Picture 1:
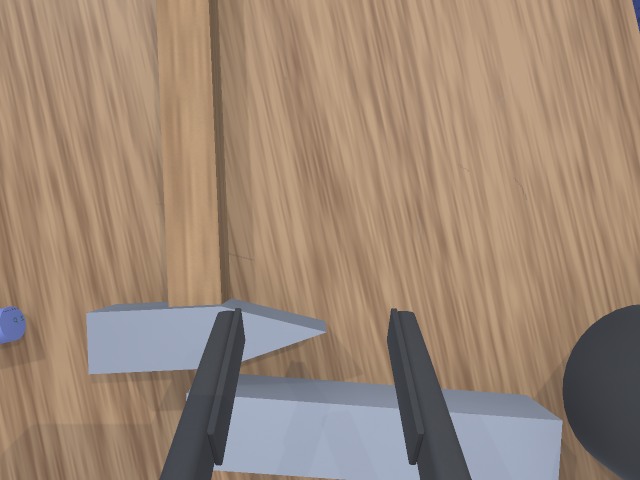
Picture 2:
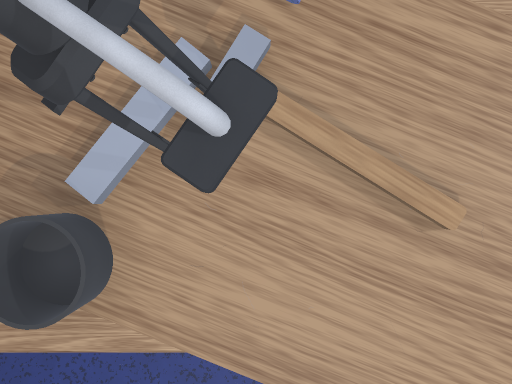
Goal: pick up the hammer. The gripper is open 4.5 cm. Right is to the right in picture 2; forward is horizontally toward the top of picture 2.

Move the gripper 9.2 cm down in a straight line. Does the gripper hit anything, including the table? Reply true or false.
true
